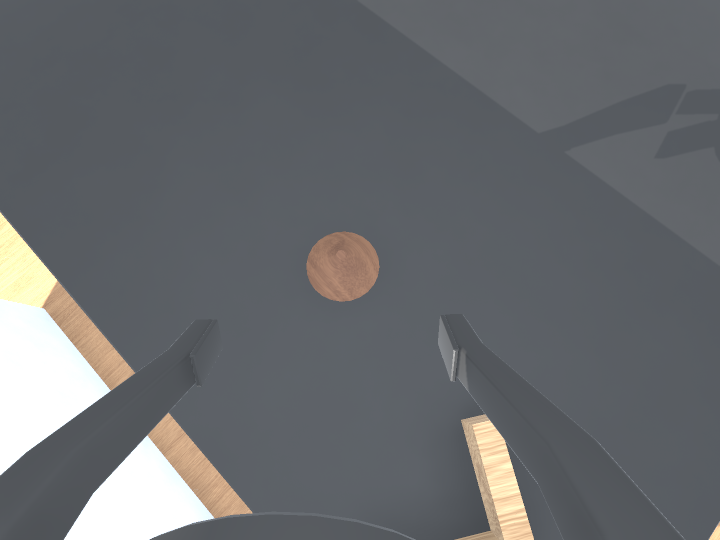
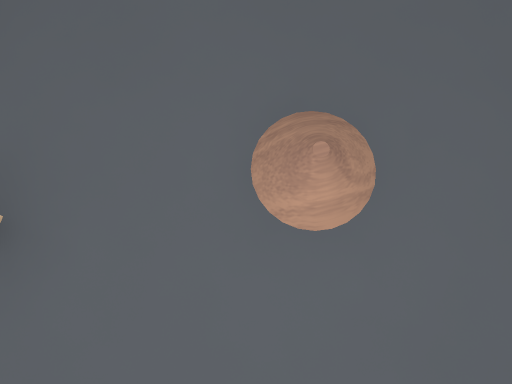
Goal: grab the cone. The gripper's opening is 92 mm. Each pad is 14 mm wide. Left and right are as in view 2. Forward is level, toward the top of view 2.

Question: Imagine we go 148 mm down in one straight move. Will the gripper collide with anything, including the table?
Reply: Yes
